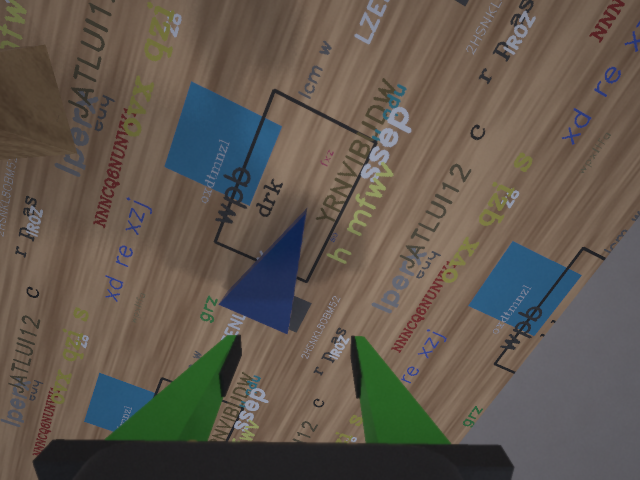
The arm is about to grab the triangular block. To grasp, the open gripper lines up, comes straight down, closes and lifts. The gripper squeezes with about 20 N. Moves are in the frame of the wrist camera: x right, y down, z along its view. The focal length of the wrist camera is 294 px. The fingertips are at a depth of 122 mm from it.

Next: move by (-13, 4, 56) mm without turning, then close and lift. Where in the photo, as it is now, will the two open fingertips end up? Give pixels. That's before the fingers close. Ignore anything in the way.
(245, 317) and (319, 318)

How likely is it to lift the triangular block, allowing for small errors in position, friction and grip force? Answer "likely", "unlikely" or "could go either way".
could go either way
